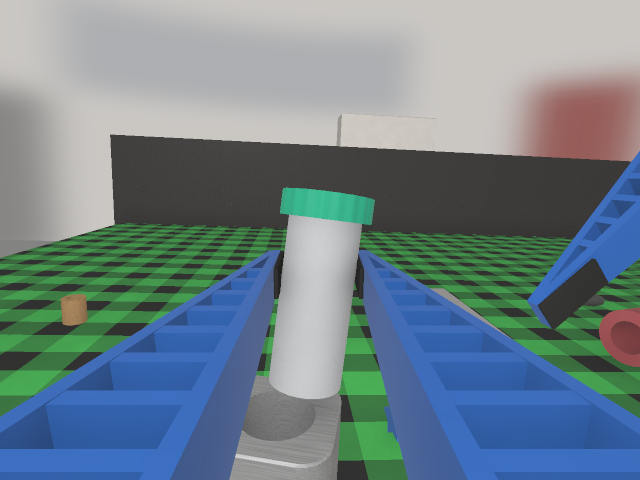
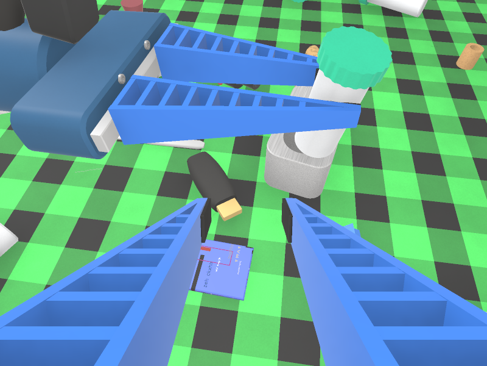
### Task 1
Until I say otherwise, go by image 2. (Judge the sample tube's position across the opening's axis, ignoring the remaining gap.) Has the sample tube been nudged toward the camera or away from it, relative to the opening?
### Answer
Toward it
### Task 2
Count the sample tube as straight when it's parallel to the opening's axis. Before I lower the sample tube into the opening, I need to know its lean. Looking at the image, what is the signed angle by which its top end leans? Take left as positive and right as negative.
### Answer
-7°
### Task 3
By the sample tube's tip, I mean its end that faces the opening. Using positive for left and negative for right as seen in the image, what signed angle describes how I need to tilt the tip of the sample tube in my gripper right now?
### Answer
-7°
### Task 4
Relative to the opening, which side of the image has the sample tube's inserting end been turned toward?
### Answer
Left
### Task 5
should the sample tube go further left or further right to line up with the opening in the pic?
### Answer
further left
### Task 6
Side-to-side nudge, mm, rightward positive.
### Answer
-7.1 mm
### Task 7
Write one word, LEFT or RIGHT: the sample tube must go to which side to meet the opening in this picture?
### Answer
LEFT
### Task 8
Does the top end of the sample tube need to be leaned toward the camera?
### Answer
No
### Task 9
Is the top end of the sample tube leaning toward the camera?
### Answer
Yes
